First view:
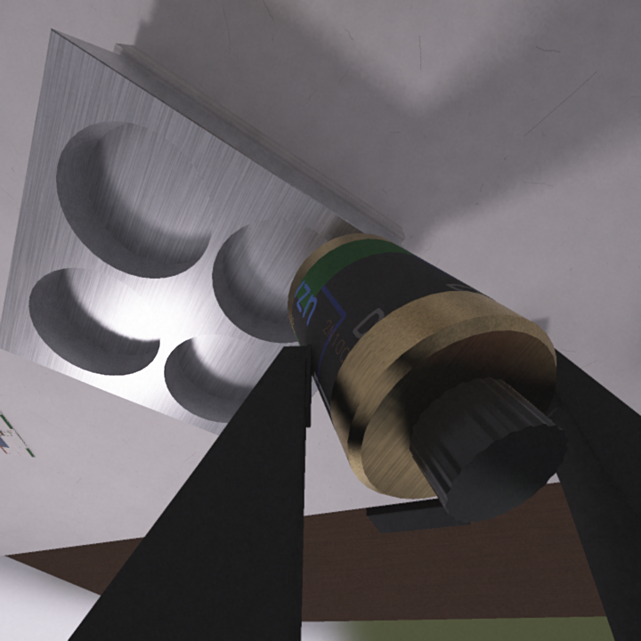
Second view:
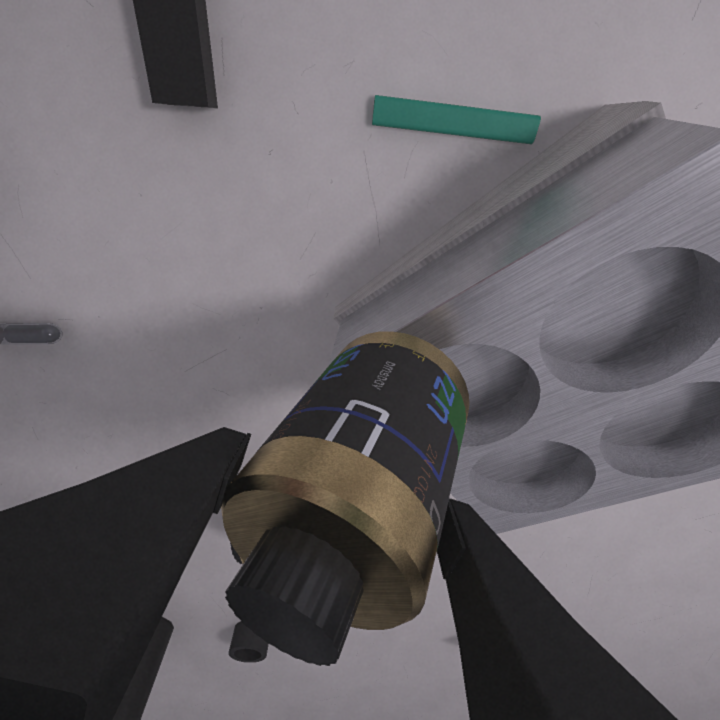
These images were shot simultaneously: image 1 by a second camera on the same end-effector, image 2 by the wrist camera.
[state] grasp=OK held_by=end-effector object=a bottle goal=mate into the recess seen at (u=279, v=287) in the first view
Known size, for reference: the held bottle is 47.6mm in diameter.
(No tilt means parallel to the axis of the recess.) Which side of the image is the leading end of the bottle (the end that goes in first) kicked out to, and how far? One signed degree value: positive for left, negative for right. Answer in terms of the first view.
16°
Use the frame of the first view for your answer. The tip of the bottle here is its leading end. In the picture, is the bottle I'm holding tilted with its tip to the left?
Yes
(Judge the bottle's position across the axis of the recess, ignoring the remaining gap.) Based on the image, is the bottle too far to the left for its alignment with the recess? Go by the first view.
No
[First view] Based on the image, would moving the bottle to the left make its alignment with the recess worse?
No
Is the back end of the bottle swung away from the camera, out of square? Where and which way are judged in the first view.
No
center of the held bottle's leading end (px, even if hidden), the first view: (351, 297)
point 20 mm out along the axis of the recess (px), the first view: (273, 311)
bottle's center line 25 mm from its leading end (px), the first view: (380, 331)
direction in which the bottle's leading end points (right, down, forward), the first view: [-0.27, -0.46, 0.85]
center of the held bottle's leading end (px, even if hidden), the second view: (398, 391)
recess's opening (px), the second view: (465, 400)
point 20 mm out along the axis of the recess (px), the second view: (472, 443)
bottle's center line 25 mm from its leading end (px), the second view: (373, 440)
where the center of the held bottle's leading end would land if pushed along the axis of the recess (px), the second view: (399, 376)
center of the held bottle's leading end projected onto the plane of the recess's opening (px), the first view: (349, 288)
